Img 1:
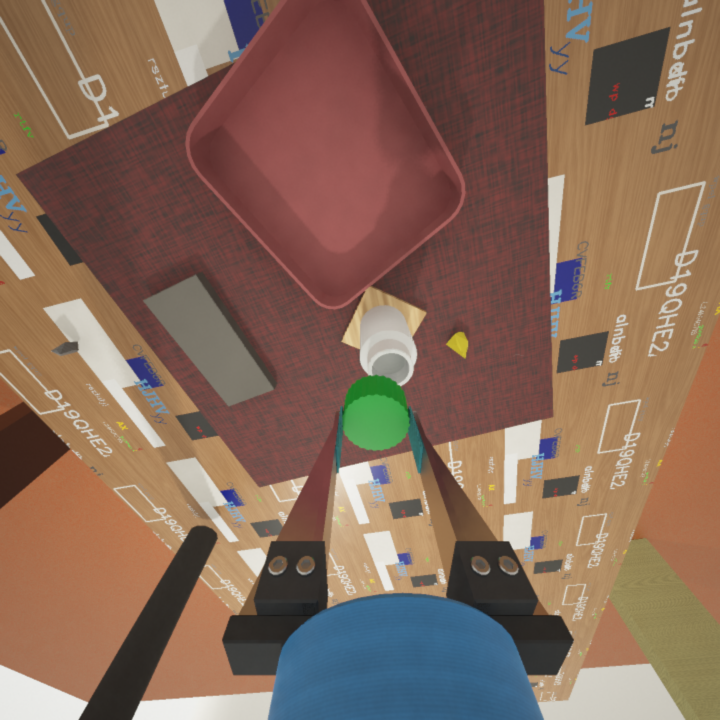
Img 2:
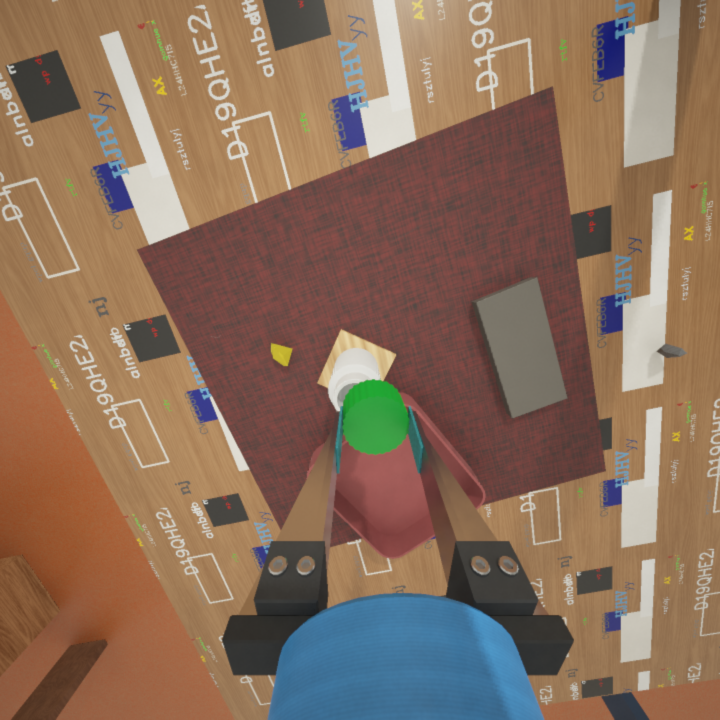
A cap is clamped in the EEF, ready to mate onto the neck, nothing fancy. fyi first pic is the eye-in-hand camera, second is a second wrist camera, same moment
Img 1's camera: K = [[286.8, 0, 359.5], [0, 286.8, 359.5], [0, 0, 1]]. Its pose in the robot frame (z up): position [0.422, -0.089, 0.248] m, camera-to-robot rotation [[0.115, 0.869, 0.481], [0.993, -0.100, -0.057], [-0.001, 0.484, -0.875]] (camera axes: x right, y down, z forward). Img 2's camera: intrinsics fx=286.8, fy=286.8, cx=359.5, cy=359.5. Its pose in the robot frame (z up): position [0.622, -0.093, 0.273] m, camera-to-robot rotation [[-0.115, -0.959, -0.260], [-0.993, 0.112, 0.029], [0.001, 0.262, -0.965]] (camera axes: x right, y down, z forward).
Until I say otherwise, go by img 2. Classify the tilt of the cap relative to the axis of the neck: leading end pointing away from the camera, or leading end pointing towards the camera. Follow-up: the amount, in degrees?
towards, 5°
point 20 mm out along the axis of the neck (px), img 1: [393, 384]
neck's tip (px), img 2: [355, 400]
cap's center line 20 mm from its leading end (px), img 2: [375, 422]
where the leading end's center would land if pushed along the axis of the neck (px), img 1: [373, 378]
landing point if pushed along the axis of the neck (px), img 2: [371, 390]
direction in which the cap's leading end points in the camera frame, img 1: [0.05, -0.41, 0.91]

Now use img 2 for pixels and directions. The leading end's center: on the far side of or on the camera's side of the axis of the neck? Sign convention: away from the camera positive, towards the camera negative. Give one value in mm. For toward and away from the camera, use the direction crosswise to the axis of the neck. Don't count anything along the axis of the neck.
-7.3
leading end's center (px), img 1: [375, 401]
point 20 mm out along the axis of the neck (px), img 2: [354, 411]

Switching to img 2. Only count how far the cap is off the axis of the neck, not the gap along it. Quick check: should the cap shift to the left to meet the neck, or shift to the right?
It should shift to the left.

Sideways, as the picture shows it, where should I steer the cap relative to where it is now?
Further left
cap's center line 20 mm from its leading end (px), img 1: [375, 419]
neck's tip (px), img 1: [390, 369]
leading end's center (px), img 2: [372, 406]

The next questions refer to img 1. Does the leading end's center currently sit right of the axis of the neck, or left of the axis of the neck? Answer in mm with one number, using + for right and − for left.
-13.5

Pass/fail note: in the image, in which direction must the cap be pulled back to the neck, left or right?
Right
